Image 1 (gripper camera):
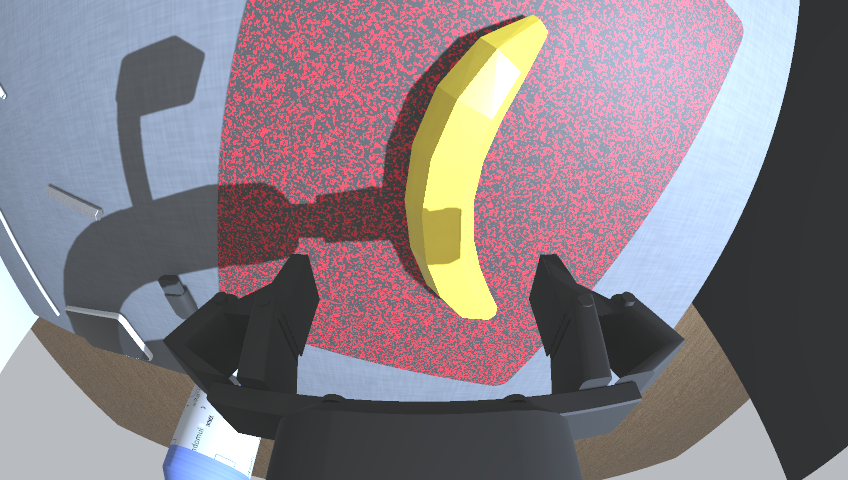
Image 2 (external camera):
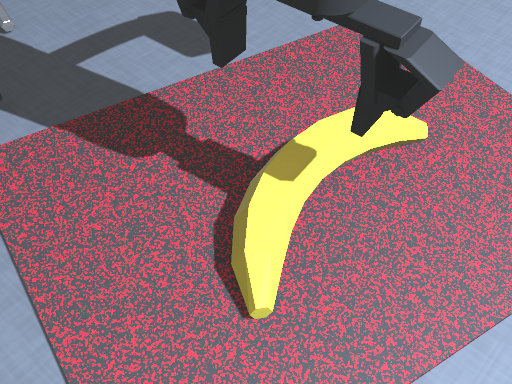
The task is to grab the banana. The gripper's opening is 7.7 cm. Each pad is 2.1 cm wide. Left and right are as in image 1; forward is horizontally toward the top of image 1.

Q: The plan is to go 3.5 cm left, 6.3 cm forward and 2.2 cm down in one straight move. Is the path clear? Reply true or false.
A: true
